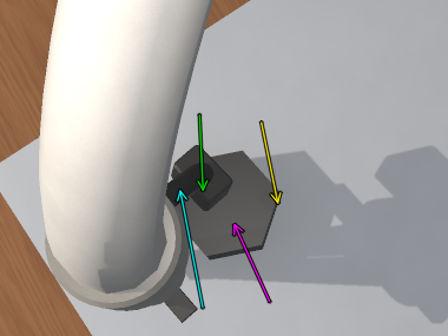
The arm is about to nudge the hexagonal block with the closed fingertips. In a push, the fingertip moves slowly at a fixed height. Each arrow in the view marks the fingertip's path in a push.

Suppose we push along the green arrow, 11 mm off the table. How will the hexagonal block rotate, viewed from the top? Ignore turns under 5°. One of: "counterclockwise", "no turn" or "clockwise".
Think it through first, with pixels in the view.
The push goes from (199, 114) to (203, 190).
In the view, it goes mostly down.
The center of mass is at (225, 206).
The push's line passes left of the center of mass.
Pushing down, left of the center of mass, turns it counterclockwise.
Answer: counterclockwise
